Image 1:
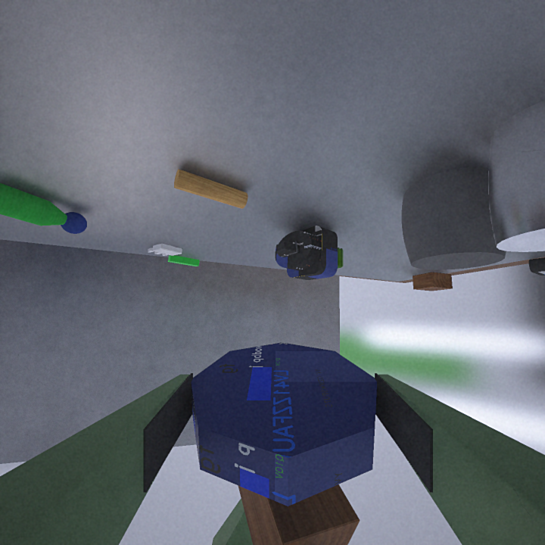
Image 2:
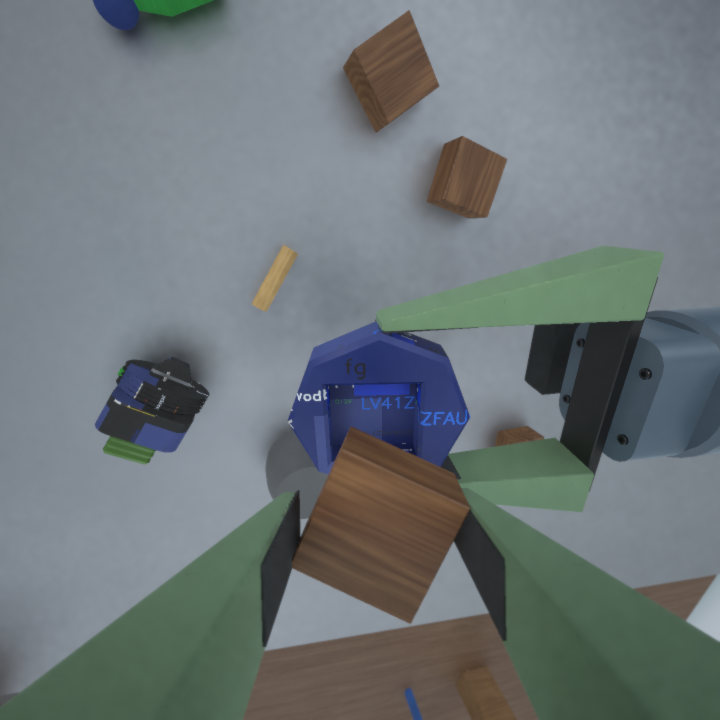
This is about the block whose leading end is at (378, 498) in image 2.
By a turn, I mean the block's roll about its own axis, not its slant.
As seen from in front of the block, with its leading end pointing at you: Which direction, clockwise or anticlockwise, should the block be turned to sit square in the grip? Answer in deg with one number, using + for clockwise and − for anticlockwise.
+25
